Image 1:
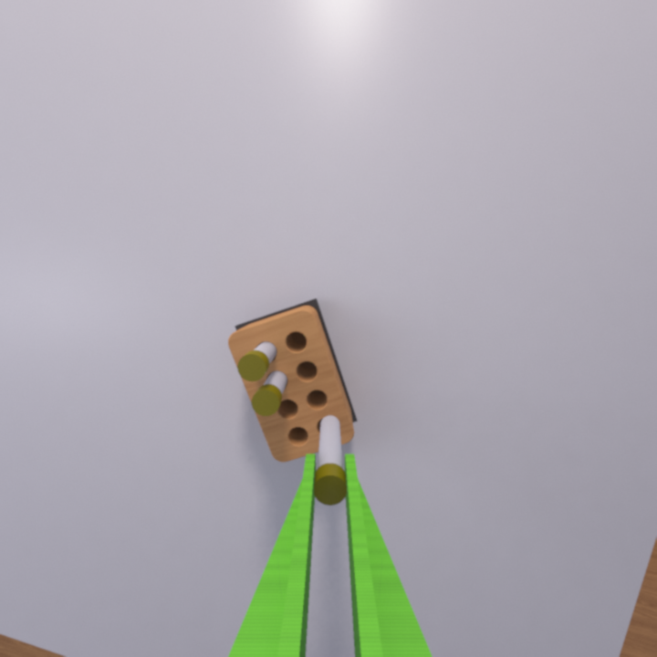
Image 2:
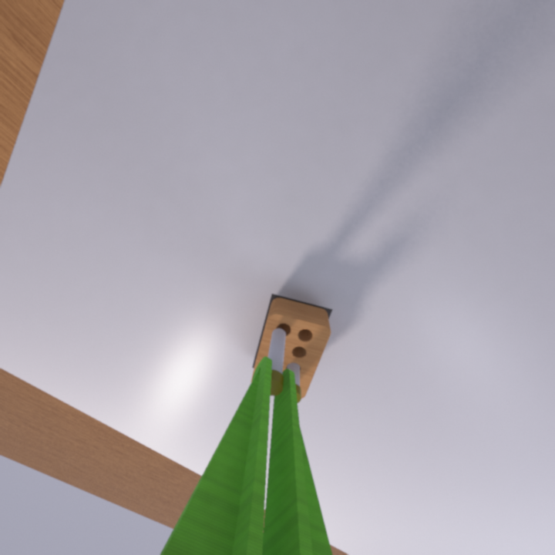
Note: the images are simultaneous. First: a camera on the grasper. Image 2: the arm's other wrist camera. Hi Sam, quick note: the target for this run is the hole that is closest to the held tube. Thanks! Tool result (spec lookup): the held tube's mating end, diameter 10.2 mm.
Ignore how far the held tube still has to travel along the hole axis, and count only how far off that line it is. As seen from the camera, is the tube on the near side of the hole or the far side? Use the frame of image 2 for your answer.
far
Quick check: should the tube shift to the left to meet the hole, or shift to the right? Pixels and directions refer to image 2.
It should shift to the right.
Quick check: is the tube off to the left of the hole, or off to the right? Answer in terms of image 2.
It's off to the left.
